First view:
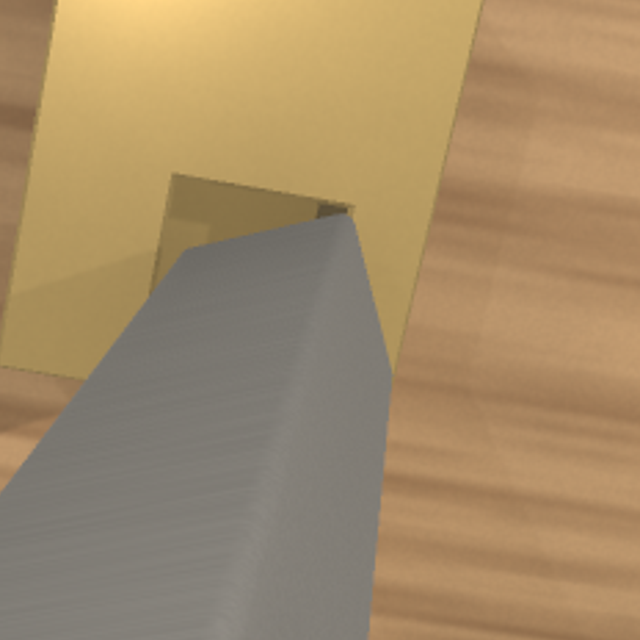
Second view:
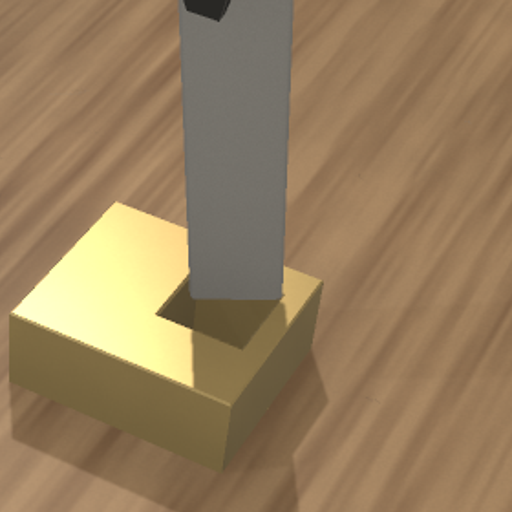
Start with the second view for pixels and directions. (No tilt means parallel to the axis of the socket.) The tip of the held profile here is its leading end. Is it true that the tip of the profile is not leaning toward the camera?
Yes

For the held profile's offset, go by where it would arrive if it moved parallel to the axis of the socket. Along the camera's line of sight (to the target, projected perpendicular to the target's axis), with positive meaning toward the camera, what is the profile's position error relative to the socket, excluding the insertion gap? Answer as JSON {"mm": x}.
{"mm": -3.3}

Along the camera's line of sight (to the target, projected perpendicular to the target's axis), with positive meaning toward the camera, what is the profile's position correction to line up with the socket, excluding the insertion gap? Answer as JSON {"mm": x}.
{"mm": 3.3}

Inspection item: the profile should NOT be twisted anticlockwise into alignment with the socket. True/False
True

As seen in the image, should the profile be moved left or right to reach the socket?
Left

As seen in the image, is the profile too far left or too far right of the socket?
Too far right

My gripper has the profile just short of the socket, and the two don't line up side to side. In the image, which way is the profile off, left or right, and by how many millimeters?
Right, 2.4 mm

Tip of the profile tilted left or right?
Right

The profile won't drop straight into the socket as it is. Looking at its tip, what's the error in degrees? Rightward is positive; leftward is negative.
+5°

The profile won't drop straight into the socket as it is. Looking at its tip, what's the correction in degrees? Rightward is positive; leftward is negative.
-5°
